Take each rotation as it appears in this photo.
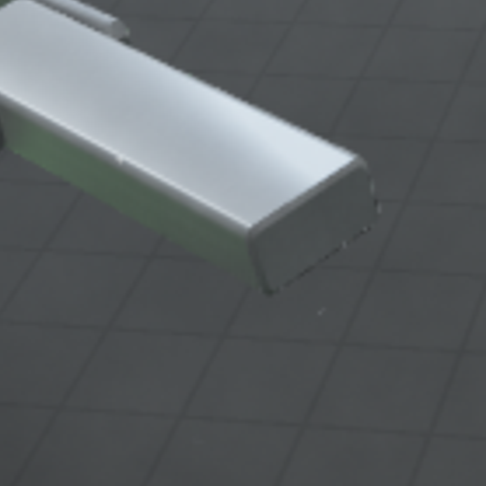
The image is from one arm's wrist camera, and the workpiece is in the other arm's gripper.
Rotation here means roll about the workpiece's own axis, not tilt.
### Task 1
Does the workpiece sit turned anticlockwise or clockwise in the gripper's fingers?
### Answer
anticlockwise
